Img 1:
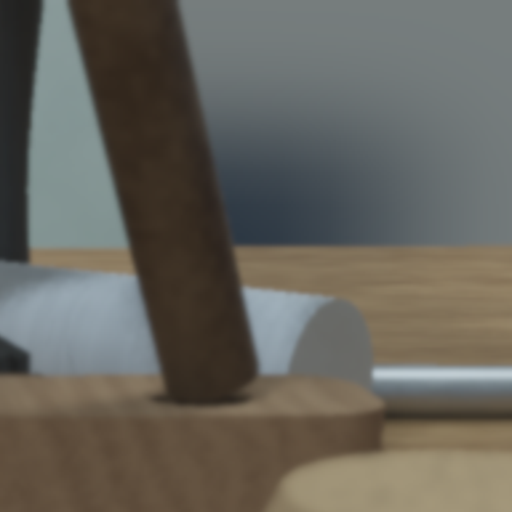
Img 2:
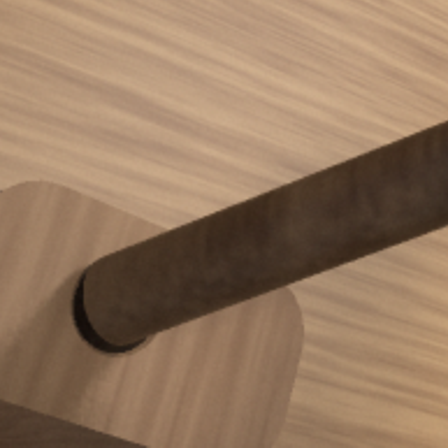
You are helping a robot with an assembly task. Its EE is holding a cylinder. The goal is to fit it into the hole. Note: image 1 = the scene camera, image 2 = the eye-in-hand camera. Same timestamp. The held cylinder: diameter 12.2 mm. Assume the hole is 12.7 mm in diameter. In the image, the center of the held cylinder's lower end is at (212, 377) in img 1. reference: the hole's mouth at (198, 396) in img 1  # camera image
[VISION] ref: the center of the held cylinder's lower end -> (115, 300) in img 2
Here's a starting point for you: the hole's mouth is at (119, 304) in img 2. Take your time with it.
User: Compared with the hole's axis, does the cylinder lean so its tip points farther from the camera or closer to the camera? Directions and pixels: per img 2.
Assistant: closer
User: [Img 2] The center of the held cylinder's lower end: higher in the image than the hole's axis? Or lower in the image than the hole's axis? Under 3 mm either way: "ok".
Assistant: ok
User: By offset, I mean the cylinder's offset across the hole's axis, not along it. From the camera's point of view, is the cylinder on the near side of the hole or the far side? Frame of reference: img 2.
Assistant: The near side.
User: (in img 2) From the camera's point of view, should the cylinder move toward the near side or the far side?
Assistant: Toward the far side.
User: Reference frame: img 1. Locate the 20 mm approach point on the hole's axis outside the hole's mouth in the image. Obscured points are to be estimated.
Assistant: (204, 234)
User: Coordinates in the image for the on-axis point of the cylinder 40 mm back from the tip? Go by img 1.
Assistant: (138, 68)
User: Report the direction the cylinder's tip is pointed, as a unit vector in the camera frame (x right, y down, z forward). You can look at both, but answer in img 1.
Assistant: [0.24, 0.81, 0.53]
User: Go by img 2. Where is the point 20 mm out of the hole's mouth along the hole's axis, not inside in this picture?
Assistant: (193, 276)
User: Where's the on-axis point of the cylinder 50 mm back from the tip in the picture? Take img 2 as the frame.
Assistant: (425, 181)
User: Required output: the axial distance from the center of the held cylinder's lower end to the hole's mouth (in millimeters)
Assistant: 2 mm
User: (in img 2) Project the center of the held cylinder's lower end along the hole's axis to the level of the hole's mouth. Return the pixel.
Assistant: (107, 303)
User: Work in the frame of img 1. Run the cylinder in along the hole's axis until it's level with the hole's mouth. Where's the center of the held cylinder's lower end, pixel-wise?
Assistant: (211, 395)
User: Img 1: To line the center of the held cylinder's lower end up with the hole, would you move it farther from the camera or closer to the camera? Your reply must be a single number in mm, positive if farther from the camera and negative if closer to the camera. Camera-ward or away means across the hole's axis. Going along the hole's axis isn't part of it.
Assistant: -1
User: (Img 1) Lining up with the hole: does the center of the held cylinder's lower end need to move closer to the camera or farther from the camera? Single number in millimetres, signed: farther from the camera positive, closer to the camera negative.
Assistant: -1
